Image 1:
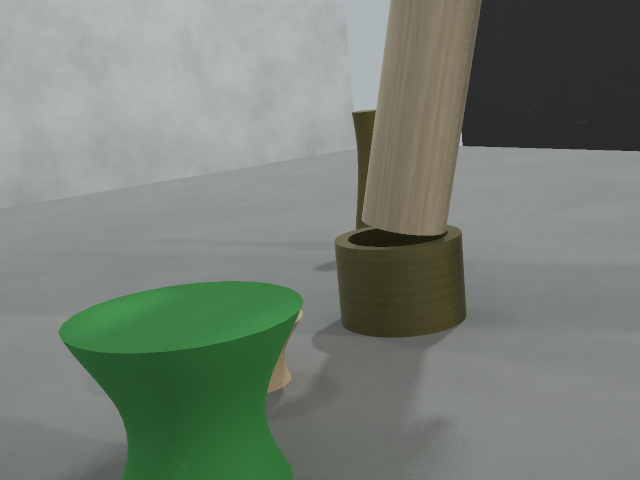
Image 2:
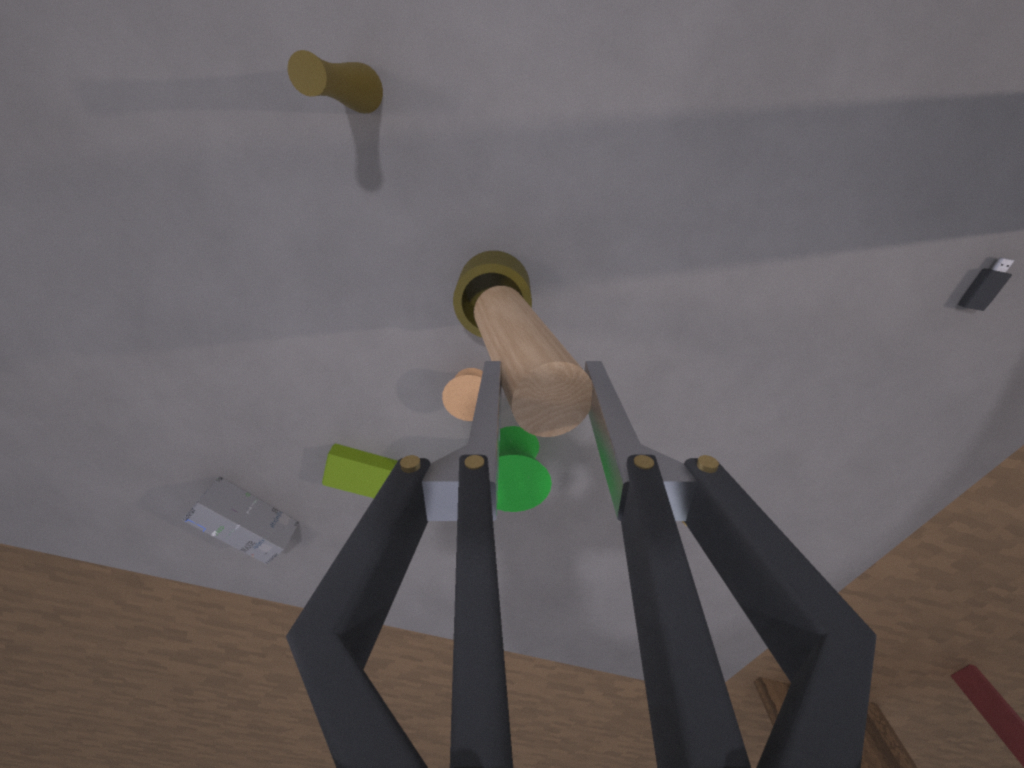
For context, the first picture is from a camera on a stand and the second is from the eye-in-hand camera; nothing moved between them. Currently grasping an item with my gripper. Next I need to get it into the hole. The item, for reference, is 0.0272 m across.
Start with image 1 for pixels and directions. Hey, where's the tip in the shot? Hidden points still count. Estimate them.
(403, 224)

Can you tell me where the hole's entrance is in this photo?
(397, 235)

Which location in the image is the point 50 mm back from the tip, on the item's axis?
(426, 67)

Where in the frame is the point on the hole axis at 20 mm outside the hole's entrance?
(392, 175)

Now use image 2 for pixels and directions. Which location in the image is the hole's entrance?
(492, 303)

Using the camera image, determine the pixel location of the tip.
(500, 311)

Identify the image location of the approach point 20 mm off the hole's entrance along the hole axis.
(490, 317)

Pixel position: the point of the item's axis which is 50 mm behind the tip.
(520, 345)

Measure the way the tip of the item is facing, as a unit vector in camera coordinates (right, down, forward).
[-0.20, -0.43, 0.88]

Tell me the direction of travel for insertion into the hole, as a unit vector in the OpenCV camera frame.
[0.00, -0.51, 0.86]

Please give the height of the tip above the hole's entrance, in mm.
4.4 mm

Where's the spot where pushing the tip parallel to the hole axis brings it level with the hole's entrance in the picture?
(500, 308)

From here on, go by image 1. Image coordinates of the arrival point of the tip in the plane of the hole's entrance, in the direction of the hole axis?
(404, 237)

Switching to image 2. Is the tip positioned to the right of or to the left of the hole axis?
Right

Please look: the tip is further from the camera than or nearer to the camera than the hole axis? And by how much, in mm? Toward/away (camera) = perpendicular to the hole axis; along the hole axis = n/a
Further, 2.6 mm

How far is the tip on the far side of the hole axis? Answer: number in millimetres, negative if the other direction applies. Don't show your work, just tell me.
+2.6

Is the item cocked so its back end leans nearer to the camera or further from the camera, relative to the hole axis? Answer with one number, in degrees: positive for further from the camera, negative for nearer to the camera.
-5
